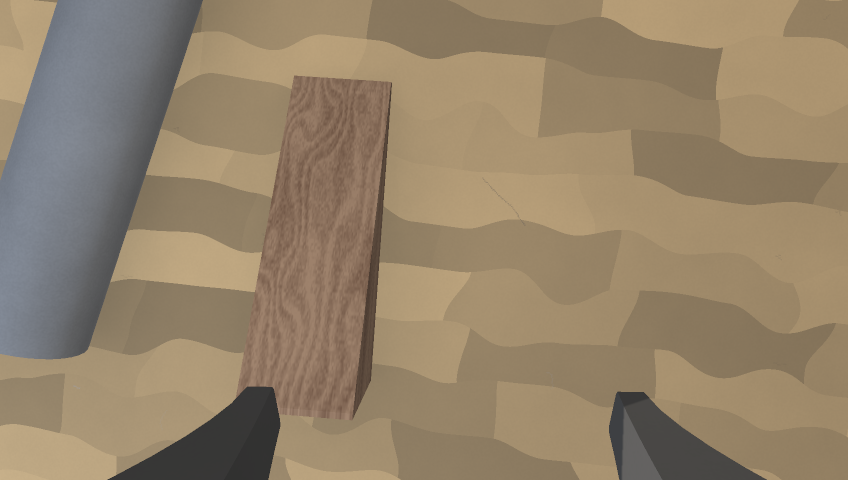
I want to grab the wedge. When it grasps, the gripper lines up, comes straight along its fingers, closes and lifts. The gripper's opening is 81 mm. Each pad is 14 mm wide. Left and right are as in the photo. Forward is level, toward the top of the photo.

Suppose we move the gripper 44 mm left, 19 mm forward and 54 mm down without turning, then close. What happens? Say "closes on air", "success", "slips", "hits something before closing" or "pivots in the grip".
success

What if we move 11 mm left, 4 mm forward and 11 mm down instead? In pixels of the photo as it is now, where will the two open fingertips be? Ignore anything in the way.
(247, 376) and (558, 381)

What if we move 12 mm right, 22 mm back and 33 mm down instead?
(349, 445) and (622, 449)
